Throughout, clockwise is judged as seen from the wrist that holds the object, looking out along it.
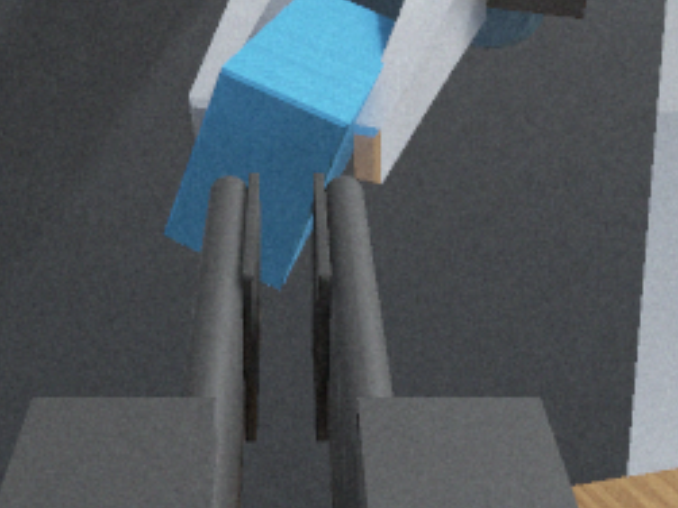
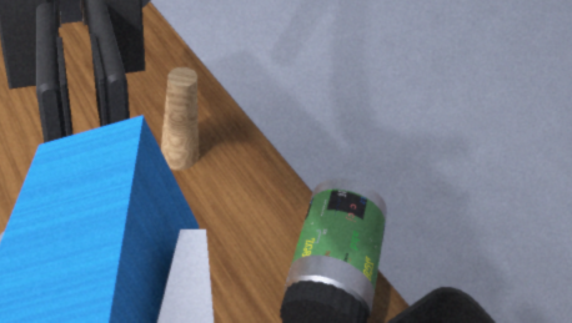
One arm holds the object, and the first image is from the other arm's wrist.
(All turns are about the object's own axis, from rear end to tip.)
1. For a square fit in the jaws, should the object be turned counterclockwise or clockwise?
Clockwise

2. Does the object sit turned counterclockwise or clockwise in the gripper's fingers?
Counterclockwise
